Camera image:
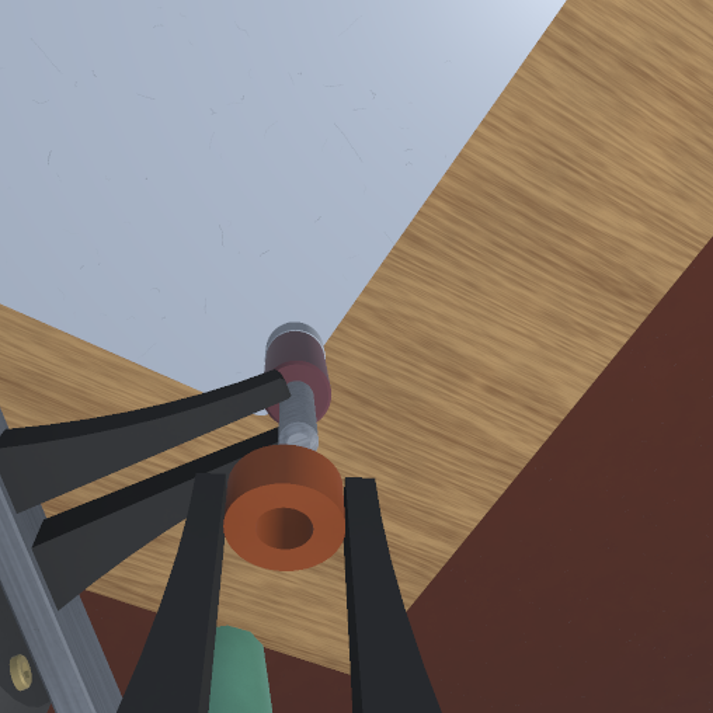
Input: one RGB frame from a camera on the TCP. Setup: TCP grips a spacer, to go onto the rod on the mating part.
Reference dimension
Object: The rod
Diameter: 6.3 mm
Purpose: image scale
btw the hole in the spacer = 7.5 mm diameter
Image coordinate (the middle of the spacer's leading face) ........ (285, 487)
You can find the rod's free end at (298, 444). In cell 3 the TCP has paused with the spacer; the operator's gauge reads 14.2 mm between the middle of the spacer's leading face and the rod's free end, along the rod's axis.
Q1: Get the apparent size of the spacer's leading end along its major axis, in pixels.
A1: 115 px
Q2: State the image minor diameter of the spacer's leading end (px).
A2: 85 px
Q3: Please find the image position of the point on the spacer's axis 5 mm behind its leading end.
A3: (284, 514)
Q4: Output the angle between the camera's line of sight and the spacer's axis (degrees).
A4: 44 degrees
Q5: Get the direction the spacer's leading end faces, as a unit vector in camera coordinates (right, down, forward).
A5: [0.04, -0.48, 0.88]
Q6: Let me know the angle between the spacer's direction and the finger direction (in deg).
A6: 0 degrees
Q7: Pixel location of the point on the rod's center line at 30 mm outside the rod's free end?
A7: (302, 528)
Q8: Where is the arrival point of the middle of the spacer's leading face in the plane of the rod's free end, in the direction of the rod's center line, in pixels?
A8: (285, 451)
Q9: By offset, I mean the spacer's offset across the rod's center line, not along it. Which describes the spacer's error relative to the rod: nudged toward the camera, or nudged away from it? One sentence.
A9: It's nudged away from the camera.
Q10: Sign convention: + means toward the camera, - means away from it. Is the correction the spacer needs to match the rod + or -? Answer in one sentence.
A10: The correction is +.
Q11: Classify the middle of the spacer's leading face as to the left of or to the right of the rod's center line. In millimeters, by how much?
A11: Left, 2.1 mm
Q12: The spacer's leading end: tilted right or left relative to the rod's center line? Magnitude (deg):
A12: Right, 1 degree
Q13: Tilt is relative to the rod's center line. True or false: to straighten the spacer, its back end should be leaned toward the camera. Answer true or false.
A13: true
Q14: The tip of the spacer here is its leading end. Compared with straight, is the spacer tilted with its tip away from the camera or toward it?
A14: It's tilted with its tip toward the camera.
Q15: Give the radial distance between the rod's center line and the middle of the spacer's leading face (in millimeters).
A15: 2.4 mm
